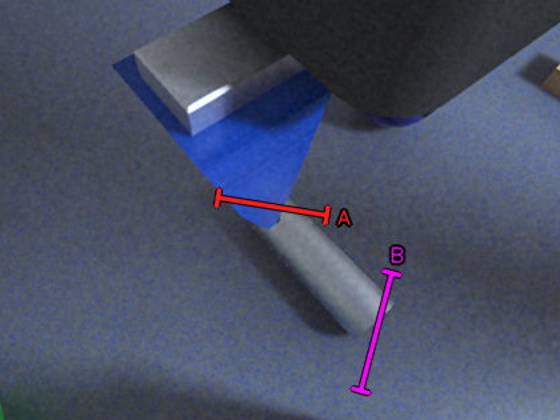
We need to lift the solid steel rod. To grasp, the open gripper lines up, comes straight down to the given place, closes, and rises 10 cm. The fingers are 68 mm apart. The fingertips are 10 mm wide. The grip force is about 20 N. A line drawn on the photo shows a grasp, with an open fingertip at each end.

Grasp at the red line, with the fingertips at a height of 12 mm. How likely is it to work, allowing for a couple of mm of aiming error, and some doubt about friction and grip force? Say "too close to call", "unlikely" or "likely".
unlikely
